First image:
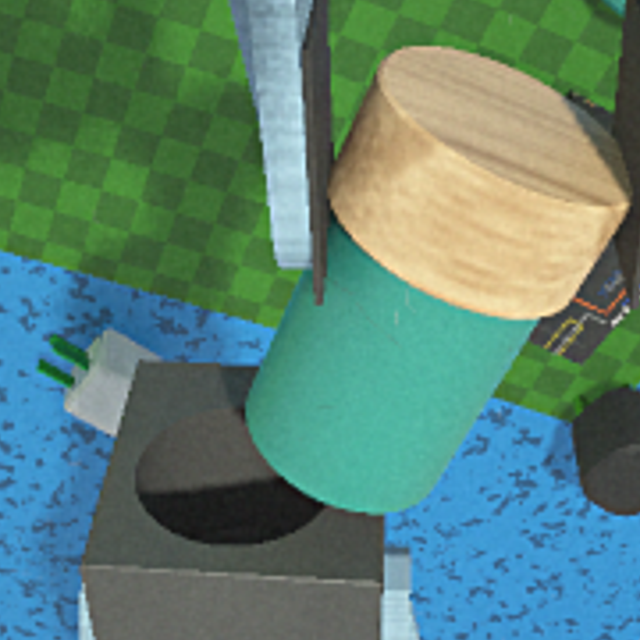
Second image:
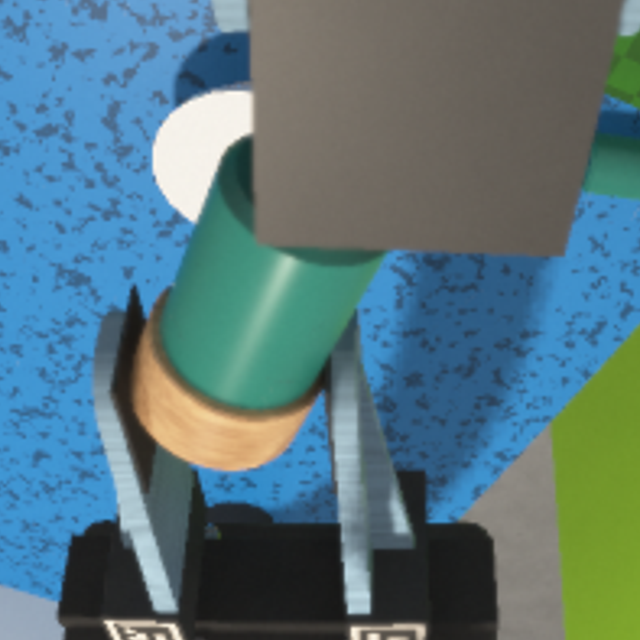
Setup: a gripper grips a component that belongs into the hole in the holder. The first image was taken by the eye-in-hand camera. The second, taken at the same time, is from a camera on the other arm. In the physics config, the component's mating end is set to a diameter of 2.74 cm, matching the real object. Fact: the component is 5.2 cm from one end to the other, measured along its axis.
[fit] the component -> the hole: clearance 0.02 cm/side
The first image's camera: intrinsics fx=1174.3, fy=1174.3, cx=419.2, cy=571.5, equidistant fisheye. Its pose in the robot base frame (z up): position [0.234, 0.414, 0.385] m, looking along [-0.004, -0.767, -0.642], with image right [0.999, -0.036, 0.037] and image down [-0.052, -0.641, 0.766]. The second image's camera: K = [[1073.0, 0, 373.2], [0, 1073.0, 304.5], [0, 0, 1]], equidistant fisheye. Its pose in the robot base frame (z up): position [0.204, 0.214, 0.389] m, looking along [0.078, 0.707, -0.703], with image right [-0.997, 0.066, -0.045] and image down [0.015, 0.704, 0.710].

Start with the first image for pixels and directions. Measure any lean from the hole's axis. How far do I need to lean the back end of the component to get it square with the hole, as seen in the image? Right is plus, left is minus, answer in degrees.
-19°

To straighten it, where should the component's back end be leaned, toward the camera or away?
It should be leaned away from the camera.

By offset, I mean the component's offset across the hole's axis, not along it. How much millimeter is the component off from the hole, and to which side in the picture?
13.9 mm to the right

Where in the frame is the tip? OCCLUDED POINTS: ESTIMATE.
(339, 444)

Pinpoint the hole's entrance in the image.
(235, 472)

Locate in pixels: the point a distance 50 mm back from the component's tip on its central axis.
(507, 132)

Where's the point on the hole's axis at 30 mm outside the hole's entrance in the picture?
(230, 289)

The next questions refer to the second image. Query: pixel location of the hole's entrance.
(417, 157)

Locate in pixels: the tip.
(314, 184)

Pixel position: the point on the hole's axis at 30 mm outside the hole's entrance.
(402, 305)

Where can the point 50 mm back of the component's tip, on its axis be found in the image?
(218, 390)

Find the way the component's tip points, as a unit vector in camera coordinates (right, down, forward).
[0.37, -0.63, -0.68]

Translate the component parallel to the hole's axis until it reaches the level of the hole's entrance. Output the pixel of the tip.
(315, 151)

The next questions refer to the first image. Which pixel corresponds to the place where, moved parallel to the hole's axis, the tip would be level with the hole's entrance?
(337, 476)

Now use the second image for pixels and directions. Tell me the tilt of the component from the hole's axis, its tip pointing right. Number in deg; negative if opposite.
19

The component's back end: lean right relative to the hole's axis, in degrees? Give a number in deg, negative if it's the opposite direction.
-19
